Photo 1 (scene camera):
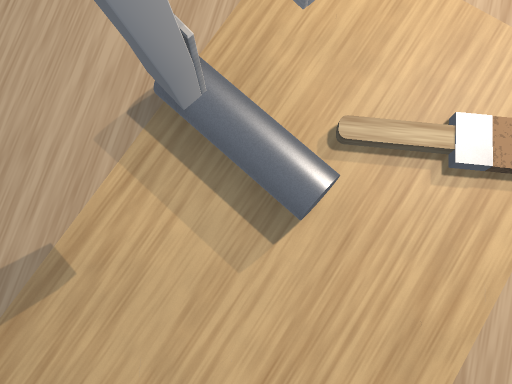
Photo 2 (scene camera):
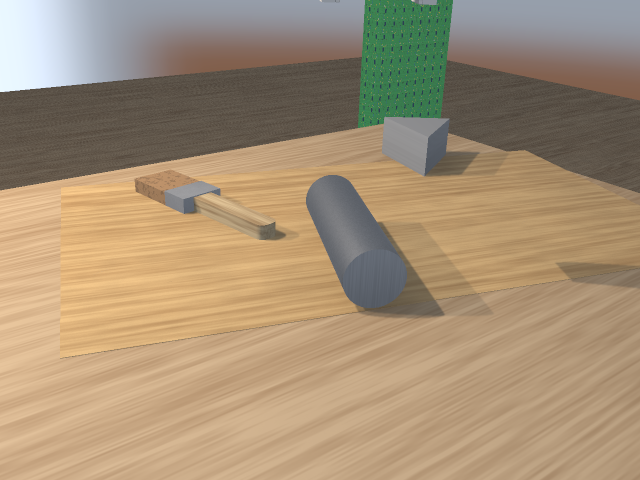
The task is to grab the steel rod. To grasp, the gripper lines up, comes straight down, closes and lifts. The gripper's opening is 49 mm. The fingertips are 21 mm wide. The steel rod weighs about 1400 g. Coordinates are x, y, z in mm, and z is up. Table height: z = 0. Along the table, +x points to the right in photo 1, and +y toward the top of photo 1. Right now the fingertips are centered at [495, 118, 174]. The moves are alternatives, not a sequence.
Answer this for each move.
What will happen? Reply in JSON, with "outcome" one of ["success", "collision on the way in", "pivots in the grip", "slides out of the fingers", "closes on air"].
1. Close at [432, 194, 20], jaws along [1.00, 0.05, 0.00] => {"outcome": "collision on the way in"}
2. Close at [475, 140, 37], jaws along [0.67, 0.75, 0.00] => {"outcome": "slides out of the fingers"}
